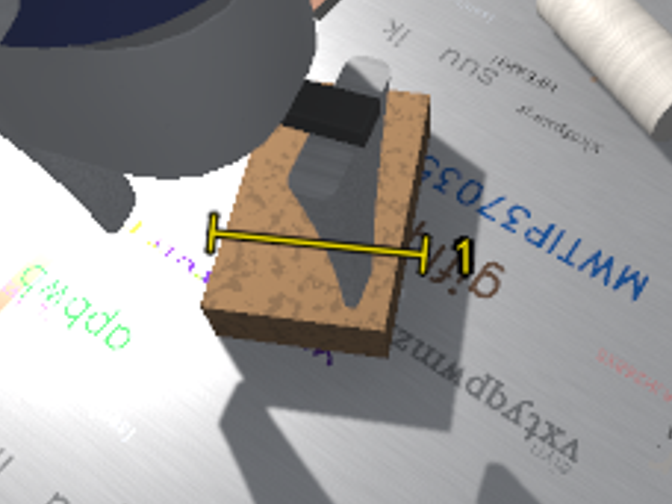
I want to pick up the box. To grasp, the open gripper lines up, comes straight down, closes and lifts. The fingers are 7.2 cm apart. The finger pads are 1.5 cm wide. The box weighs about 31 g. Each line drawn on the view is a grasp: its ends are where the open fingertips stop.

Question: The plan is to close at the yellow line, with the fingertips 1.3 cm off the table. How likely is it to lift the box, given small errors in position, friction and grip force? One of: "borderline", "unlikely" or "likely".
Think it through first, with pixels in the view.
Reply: Open fingertips: (212, 233) and (424, 254)
Way in: clear.
The fingers overlap it by 1.0 cm from their tips.
Width at the pads: 5.7 cm
Once gripped, the pads press on it head-on.
Weight: about 31 g
Center of mass: (328, 209), 1.5 cm horizontally from the middle of where it's gripped
The pads can hold that.
Answer: likely
